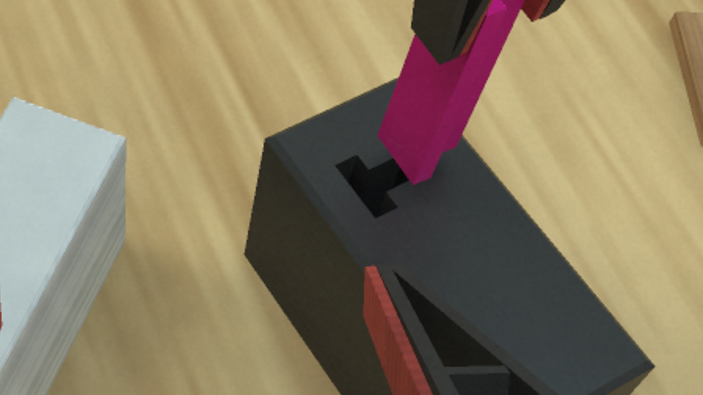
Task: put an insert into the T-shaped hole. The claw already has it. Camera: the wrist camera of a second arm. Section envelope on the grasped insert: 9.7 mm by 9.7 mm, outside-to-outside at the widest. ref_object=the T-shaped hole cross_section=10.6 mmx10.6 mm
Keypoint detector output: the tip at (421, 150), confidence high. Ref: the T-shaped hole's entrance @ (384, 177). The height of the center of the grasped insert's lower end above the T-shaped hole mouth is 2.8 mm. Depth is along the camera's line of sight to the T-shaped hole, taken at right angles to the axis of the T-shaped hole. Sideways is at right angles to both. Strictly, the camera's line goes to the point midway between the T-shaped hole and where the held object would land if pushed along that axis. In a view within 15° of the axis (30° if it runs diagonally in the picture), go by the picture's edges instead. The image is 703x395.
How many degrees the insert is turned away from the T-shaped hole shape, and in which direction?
2.8° clockwise

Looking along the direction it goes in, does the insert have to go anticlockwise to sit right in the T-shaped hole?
Yes

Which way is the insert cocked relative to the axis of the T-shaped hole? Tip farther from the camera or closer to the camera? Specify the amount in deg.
Closer, 2.2°

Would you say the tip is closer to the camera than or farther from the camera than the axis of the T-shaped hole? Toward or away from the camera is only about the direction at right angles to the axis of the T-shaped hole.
Farther

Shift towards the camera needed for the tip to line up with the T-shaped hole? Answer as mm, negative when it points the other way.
4.7

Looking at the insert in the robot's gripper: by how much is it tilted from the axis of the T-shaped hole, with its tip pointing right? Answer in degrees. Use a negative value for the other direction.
-1.7

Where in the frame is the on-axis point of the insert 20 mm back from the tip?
(460, 60)

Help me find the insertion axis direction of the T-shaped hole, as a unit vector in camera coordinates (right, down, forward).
[-0.03, 0.49, 0.87]

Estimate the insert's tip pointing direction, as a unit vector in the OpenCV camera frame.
[-0.07, 0.51, 0.85]

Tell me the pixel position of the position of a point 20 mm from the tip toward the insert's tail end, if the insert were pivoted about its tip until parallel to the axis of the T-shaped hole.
(454, 62)

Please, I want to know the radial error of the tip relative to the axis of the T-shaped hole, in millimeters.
6.0 mm
